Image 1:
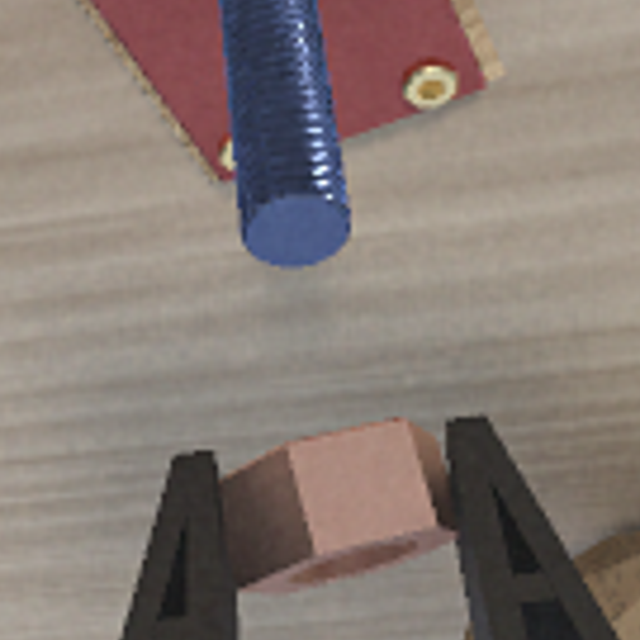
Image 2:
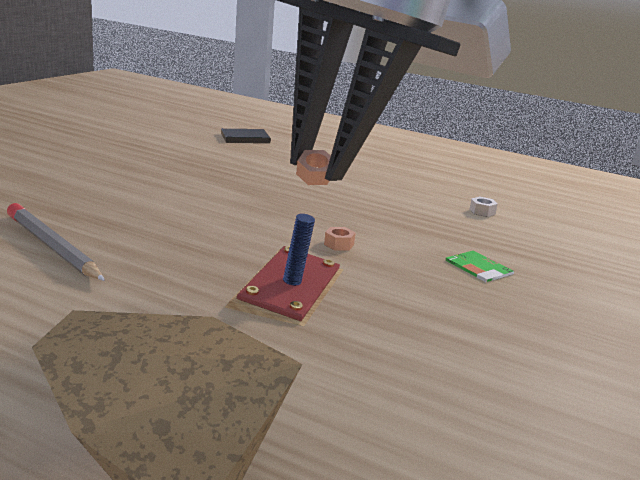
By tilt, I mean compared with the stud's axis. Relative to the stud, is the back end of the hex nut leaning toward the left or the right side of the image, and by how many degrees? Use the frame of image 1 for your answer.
Toward the right side, 8.3 degrees

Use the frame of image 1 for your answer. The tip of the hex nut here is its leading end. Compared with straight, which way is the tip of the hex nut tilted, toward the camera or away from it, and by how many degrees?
Toward the camera, 18.7°

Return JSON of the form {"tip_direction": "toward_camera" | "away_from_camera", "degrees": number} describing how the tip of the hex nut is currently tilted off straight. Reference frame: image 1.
{"tip_direction": "toward_camera", "degrees": 18.7}
